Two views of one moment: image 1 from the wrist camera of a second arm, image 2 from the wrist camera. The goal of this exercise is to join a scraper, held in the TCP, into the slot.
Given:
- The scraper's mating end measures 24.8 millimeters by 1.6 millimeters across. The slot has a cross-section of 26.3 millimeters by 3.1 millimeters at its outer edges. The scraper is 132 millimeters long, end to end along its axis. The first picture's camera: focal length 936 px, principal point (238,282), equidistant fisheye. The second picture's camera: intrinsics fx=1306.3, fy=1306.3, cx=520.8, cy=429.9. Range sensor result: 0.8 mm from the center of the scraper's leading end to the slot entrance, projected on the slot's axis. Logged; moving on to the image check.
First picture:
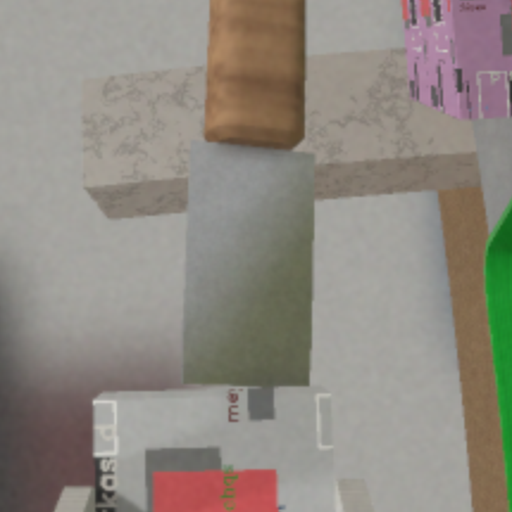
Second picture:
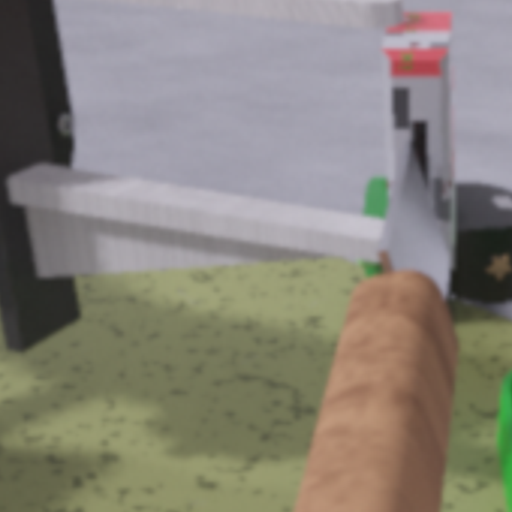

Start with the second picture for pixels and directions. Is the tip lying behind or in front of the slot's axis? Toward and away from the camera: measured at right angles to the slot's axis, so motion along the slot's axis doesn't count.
behind
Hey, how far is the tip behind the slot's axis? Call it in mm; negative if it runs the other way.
+1.8
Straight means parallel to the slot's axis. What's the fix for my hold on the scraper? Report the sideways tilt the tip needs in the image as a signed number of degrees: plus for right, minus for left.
-2.1°
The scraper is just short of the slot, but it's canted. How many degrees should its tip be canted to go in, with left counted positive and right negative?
+2.1°
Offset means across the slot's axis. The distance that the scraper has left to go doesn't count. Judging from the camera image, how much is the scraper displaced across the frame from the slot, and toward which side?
1.5 mm toward the right
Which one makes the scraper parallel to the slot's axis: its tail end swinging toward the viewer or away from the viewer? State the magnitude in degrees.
4.0° toward
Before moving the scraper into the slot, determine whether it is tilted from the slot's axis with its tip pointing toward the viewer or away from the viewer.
toward
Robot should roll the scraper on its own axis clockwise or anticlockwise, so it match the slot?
clockwise
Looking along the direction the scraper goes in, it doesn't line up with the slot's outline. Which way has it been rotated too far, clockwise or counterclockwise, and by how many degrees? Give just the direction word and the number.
counterclockwise 15.4
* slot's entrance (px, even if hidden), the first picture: (235,390)
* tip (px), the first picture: (246,386)
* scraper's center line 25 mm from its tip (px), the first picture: (250,255)
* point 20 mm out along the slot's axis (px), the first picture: (232,285)
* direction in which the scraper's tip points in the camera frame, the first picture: [-0.03, 0.99, -0.15]
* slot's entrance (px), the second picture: (421,189)
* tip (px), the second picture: (428,200)
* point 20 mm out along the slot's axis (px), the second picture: (416,227)
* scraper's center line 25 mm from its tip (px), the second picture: (417,259)
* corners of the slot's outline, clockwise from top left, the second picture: (410,119), (427,119), (431,254), (415,254)
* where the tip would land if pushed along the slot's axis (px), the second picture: (428,199)
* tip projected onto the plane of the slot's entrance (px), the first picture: (246,390)
